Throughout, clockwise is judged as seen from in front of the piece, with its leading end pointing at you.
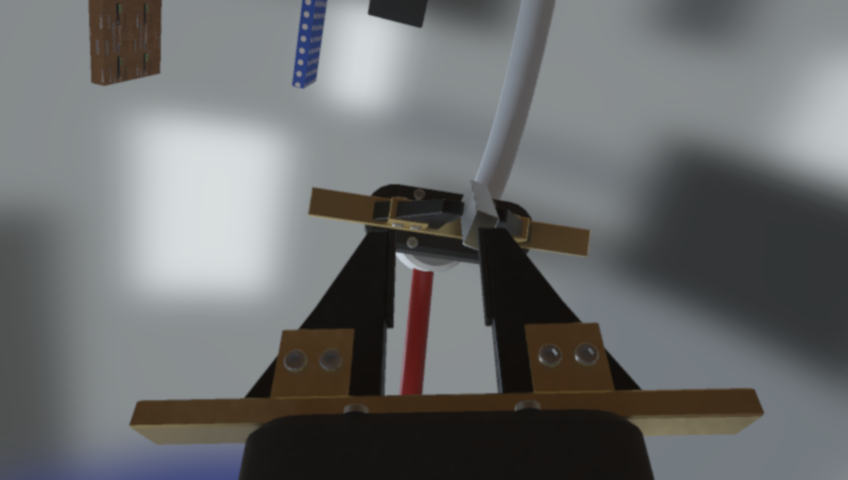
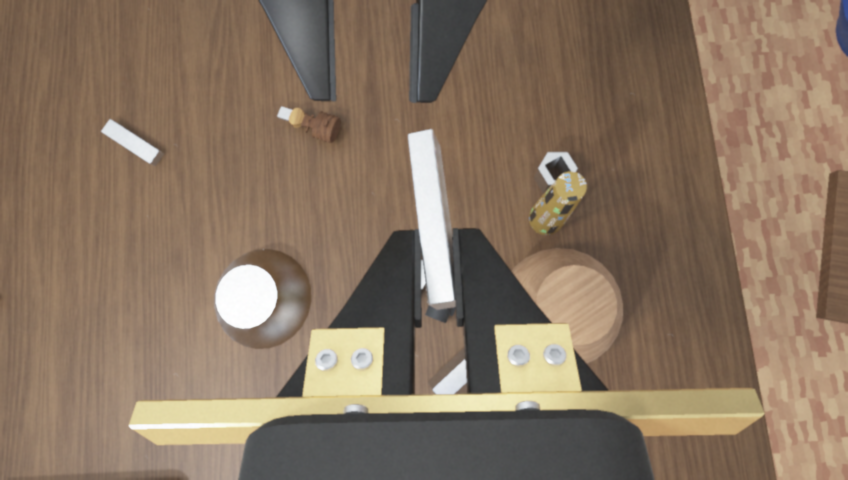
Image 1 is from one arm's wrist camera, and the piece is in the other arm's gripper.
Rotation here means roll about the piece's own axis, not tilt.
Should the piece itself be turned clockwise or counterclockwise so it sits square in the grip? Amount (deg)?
11° counterclockwise
